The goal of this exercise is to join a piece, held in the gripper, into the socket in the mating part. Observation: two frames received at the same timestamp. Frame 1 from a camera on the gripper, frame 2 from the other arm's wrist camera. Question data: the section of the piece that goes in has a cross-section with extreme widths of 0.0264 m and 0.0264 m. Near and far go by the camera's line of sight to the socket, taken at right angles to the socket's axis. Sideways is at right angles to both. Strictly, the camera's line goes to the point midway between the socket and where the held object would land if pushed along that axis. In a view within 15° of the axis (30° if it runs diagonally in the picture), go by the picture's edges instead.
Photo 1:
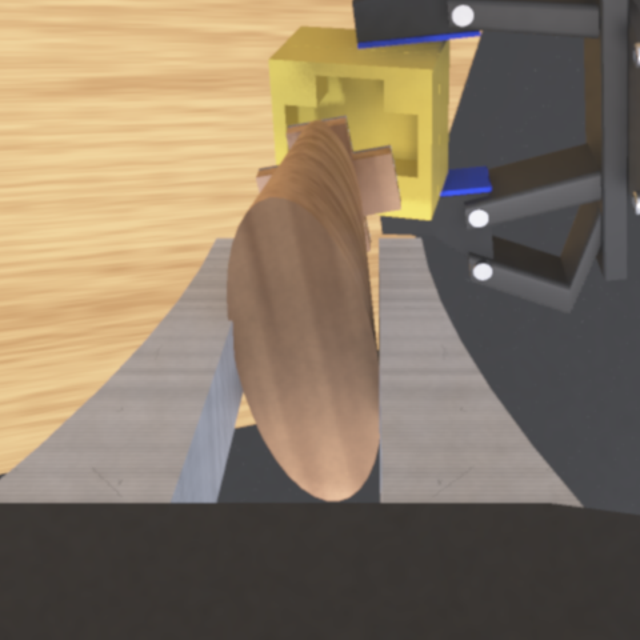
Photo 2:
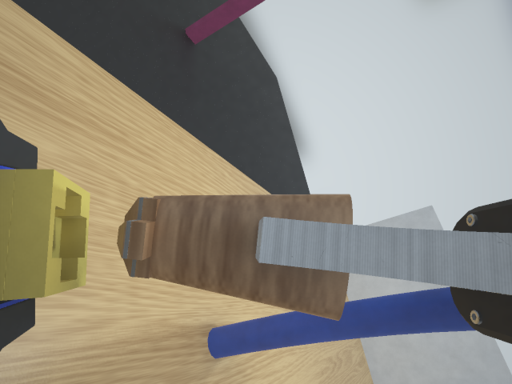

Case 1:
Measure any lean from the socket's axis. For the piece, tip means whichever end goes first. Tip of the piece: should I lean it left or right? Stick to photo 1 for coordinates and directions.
Right.
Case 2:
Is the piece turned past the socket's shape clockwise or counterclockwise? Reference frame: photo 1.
counterclockwise
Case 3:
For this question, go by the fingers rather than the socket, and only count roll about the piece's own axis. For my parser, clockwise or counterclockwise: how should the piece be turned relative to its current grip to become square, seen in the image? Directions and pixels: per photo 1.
clockwise
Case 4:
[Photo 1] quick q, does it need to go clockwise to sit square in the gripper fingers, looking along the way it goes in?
yes
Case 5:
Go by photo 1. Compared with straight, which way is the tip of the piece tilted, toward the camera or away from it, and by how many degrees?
Away from the camera, 15°
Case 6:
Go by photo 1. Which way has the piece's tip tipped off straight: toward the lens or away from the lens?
Away from the lens, by 15°.
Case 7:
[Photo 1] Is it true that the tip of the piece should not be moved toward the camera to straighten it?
No
